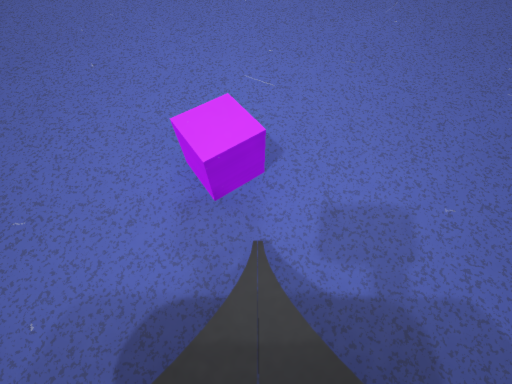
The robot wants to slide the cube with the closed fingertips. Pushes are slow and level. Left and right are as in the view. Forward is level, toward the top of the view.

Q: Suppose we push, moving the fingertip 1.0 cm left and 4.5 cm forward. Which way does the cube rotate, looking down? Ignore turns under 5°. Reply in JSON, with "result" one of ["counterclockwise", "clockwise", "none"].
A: {"result": "counterclockwise"}

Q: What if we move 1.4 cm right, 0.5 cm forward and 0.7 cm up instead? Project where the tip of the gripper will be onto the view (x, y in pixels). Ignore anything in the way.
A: [288, 227]
